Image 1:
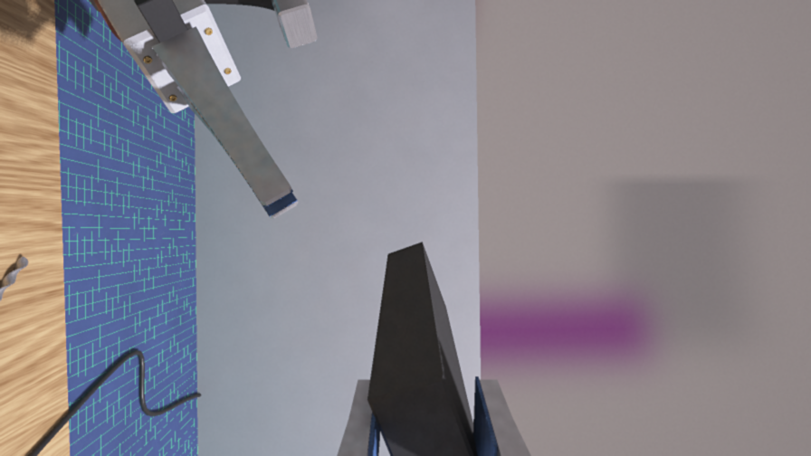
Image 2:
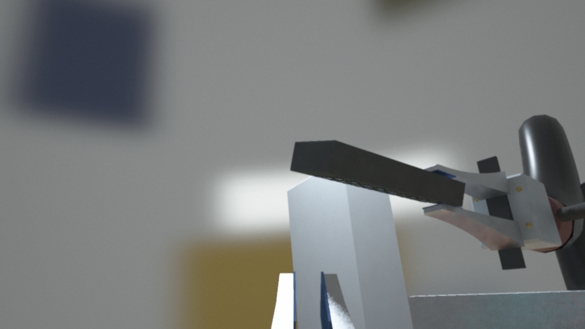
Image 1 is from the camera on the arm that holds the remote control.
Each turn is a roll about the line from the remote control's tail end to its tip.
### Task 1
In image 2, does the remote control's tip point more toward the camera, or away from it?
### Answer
Toward
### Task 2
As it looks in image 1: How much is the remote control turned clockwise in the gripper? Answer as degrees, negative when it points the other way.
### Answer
-20
